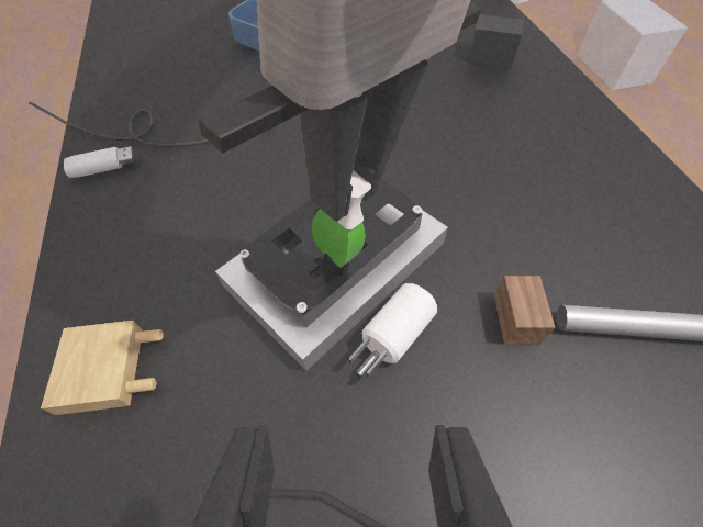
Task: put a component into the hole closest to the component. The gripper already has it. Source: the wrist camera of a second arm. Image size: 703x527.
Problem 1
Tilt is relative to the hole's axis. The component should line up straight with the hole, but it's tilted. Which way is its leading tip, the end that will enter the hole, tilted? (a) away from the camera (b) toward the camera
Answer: a
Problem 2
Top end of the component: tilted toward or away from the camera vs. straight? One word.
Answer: toward
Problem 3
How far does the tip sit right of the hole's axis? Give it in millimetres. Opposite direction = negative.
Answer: 6.5
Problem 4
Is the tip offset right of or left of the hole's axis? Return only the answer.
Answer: Right
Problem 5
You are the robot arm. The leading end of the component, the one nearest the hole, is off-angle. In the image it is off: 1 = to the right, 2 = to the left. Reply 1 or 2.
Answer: 2
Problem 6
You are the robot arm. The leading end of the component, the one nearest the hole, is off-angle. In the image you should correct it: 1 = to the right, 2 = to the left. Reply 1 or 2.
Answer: 1
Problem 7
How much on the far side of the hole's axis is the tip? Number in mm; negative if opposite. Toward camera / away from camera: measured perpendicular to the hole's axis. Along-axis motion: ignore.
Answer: -3.0
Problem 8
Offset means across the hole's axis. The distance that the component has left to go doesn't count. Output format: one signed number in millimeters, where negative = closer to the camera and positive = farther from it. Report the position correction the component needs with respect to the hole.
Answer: 3.0
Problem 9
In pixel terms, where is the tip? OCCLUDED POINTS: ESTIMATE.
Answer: (331, 270)
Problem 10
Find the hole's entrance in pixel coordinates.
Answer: (320, 269)
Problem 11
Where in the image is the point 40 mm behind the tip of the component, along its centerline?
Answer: (338, 229)
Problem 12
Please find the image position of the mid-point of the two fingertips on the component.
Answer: (343, 197)
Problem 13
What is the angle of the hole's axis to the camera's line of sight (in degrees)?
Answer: 34 deg
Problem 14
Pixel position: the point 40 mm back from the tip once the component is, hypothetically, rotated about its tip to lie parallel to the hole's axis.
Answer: (327, 227)
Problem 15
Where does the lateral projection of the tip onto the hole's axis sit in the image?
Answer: (320, 267)
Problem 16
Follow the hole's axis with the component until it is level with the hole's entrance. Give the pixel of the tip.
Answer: (332, 272)
